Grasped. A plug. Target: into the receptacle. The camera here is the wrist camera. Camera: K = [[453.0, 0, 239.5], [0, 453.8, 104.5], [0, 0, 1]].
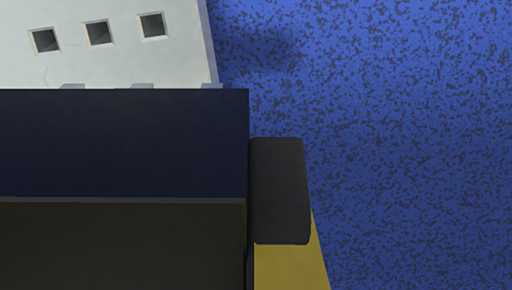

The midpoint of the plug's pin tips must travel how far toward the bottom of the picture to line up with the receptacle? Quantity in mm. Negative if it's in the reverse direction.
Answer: -4.9

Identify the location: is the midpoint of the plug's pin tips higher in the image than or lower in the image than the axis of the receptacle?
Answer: lower

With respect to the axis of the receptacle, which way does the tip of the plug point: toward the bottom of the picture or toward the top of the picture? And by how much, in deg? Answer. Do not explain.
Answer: 1.2° down

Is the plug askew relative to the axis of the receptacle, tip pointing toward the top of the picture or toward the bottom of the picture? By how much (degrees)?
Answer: 1.2° down

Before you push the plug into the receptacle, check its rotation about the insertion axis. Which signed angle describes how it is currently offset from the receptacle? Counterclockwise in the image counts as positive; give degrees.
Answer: -7.5°

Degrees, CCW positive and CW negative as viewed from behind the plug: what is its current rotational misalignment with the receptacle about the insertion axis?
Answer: -7.5°

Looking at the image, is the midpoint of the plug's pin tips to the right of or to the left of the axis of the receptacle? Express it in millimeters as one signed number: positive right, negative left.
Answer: +14.1

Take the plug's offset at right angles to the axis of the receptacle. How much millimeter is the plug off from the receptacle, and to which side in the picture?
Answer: 14.1 mm to the right

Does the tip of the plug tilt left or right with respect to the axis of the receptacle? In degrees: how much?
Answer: 1.1° right

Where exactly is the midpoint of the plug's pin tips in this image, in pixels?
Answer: (144, 93)

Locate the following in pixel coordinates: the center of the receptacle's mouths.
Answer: (97, 34)

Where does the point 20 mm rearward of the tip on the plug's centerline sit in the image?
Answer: (110, 144)

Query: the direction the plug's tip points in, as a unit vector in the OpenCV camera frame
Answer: [0.03, -0.37, 0.93]

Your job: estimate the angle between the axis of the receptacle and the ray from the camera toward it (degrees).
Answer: 22.3

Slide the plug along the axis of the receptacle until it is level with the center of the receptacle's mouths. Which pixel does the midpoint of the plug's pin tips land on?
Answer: (164, 56)

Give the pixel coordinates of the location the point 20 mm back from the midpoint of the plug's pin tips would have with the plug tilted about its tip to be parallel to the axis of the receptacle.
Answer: (113, 147)

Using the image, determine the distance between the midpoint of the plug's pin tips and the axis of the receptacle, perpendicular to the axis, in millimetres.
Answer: 14.9
